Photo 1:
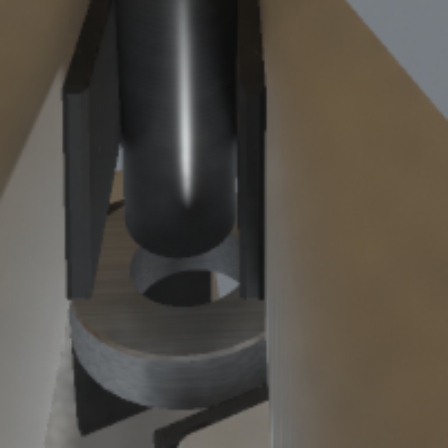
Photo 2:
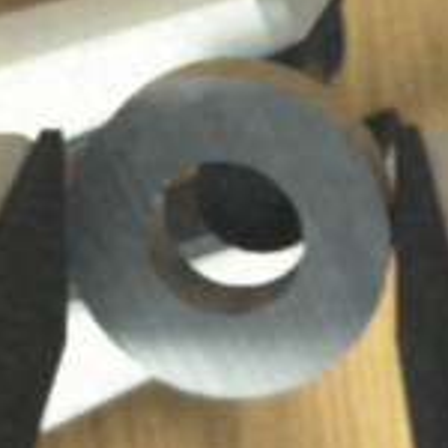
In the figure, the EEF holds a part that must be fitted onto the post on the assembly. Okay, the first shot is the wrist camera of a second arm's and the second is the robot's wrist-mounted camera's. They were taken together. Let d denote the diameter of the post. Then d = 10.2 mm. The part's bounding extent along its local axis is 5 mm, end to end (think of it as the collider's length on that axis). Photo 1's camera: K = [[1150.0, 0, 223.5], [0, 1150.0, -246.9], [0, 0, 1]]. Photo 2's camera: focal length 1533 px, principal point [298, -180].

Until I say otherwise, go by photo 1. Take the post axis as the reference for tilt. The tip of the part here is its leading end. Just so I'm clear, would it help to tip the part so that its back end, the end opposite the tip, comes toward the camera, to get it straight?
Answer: No
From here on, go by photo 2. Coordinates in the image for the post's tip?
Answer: [263, 188]
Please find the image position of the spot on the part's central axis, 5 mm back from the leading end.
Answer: [224, 237]
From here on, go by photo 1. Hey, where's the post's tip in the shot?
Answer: [180, 213]
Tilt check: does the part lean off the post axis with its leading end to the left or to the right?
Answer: left
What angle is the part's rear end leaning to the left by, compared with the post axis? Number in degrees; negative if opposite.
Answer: -3
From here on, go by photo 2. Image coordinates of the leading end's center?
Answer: [238, 210]
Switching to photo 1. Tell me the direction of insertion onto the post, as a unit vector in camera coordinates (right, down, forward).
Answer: [0.00, -0.92, -0.40]
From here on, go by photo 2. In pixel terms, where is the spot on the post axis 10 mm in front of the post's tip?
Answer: [261, 240]
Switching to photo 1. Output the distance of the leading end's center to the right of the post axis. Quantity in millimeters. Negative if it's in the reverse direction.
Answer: 0.7
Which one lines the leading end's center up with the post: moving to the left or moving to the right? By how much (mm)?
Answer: 0.7 mm left
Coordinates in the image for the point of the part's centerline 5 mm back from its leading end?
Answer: [192, 309]
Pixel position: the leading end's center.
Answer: [188, 263]
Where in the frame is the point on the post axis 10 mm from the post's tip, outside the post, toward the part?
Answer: [181, 293]
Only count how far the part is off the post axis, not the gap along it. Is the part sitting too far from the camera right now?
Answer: No
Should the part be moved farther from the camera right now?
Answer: Yes
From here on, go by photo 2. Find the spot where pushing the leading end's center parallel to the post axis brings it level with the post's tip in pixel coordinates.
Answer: [239, 188]
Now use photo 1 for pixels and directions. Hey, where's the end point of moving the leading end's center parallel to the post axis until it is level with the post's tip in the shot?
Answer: [188, 227]
